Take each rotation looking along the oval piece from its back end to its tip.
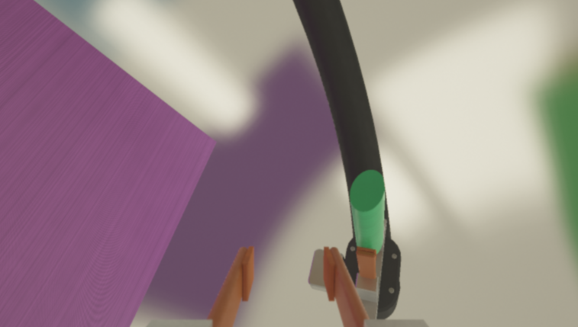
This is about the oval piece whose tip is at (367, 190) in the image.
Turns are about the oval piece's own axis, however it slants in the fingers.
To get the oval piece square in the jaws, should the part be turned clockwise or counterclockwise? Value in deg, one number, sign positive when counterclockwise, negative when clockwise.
-10

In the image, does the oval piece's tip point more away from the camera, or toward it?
Toward

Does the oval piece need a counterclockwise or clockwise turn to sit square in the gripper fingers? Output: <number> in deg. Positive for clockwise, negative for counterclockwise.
10
